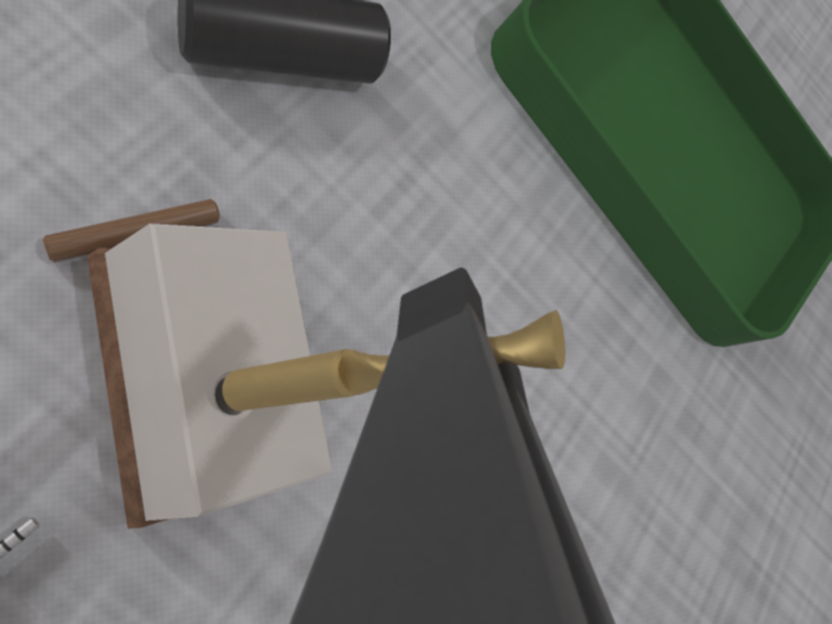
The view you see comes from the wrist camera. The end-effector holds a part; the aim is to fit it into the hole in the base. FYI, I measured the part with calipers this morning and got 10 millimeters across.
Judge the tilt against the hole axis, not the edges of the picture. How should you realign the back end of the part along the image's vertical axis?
Tilt it up
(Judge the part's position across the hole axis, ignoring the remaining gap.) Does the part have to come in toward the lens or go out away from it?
out
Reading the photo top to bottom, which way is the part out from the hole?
Toward the top
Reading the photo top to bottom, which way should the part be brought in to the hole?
Toward the bottom
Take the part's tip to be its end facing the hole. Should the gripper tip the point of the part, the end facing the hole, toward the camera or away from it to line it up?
Away from it
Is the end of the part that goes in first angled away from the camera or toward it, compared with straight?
toward
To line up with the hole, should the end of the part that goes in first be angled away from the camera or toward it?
away
